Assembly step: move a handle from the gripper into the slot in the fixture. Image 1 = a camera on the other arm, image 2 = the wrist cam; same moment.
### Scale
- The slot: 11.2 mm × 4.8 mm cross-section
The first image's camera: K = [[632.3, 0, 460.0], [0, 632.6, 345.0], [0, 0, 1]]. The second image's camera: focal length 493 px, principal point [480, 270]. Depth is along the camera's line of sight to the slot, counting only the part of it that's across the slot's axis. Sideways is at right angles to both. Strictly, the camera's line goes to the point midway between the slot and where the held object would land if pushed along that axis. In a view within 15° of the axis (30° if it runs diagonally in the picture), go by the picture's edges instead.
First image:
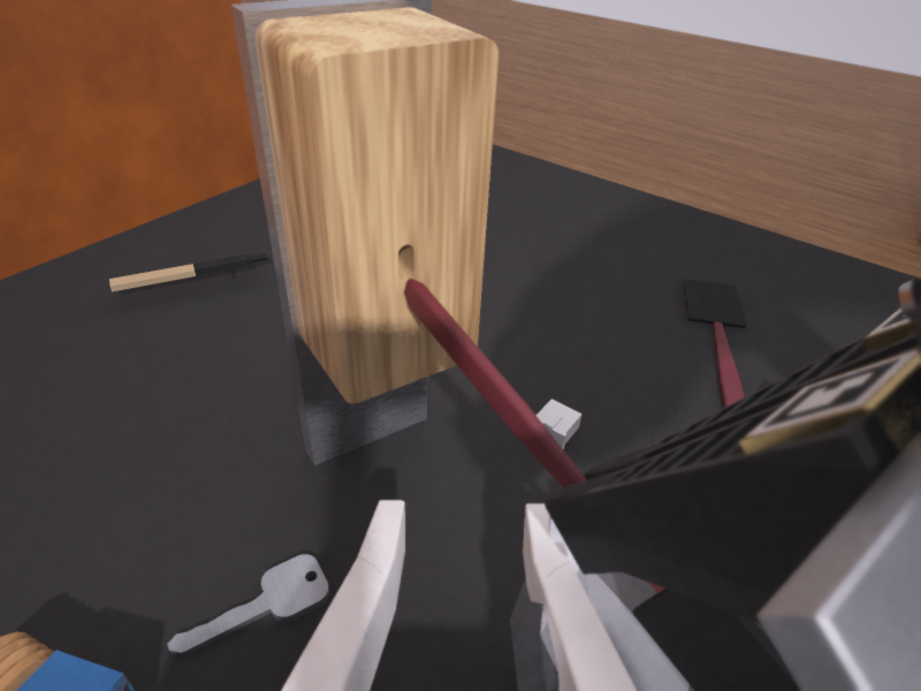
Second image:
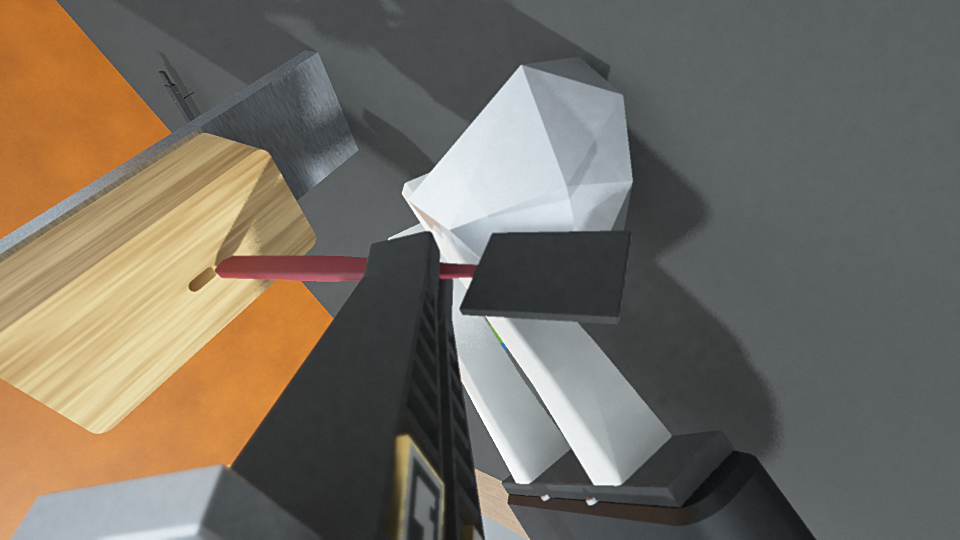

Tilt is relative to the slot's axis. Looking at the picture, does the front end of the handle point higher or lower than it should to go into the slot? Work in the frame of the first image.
higher

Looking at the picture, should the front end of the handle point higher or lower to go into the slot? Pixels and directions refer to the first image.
lower

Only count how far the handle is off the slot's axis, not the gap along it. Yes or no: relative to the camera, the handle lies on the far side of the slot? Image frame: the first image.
Yes

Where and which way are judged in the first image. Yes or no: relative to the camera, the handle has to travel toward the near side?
Yes

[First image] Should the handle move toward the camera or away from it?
toward

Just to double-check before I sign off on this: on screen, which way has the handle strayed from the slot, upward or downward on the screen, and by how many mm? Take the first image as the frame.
Downward, 4.2 mm

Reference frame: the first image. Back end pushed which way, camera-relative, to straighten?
Toward the camera.

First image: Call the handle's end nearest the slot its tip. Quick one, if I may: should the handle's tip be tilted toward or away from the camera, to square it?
Away
